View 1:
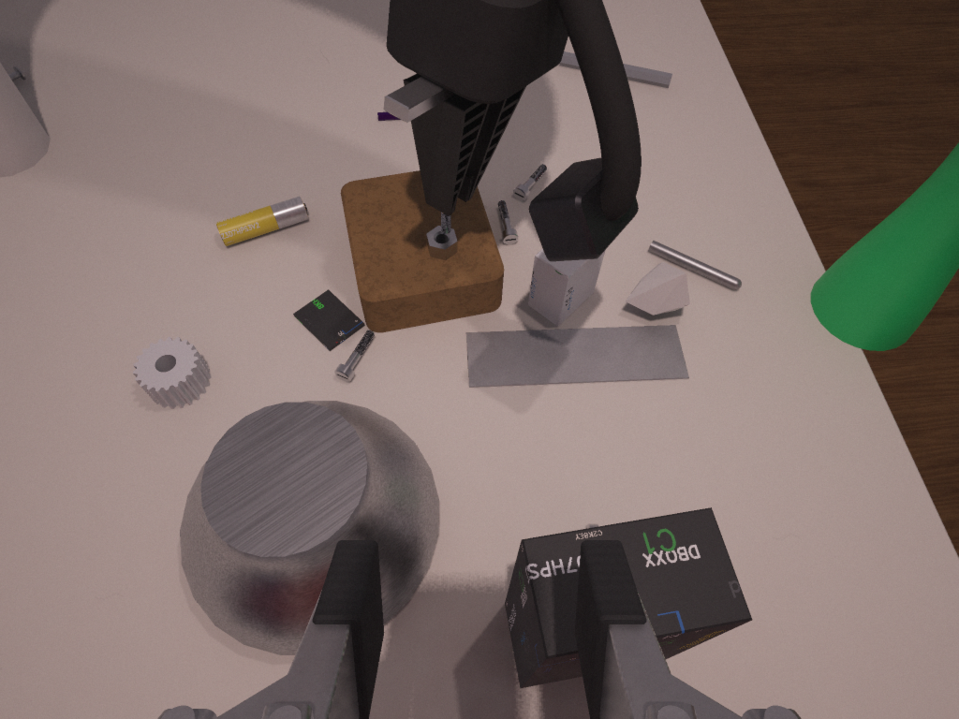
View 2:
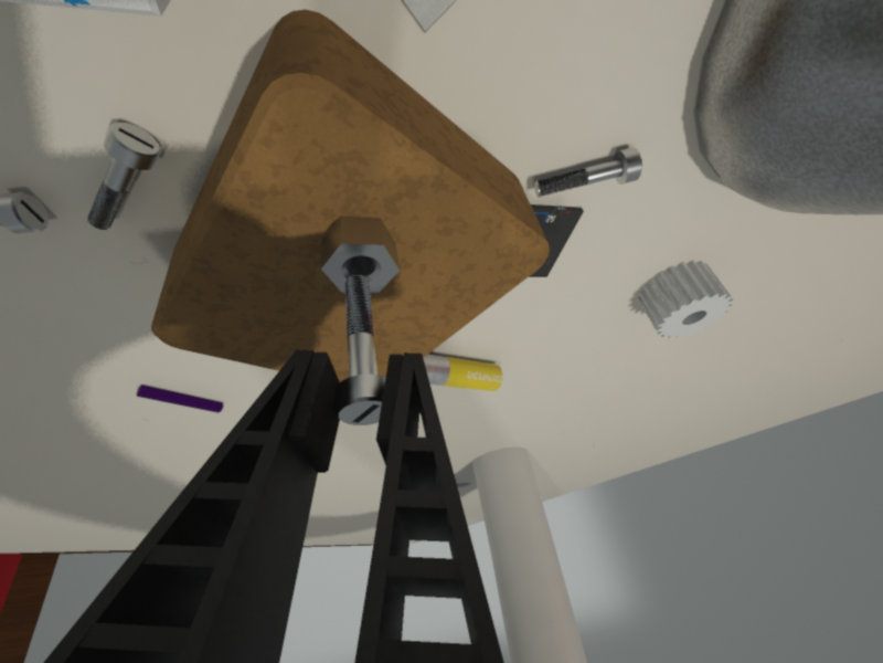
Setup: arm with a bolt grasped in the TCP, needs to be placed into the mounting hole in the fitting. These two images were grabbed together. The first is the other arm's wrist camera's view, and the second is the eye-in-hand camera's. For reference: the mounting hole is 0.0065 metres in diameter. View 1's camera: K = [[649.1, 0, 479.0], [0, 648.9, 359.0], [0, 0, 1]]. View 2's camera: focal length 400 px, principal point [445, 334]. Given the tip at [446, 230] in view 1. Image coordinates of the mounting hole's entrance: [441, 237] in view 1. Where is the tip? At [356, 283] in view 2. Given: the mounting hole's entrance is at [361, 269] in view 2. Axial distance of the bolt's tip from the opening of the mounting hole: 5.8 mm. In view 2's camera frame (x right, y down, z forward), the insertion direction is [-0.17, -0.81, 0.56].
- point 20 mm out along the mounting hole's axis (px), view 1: [440, 209]
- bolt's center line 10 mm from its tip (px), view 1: [446, 217]
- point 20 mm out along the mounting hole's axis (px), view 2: [367, 345]
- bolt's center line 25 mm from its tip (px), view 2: [364, 389]
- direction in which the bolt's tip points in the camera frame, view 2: [-0.18, -0.79, 0.59]
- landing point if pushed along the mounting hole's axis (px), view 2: [355, 263]
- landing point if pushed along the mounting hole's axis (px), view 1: [446, 238]

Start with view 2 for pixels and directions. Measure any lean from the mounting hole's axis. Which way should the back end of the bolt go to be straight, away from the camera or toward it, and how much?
Away from the camera, 2.2 degrees.

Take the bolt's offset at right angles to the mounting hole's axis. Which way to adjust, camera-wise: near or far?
Far.

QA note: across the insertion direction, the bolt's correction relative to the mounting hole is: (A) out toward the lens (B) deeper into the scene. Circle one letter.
B

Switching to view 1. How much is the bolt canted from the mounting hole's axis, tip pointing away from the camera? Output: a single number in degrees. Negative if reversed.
1.7

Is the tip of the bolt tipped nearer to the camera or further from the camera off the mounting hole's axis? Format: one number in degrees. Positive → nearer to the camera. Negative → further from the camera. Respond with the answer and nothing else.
-1.7

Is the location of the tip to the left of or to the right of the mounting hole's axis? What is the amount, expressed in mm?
right, 2 mm

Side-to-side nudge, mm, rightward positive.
-2 mm
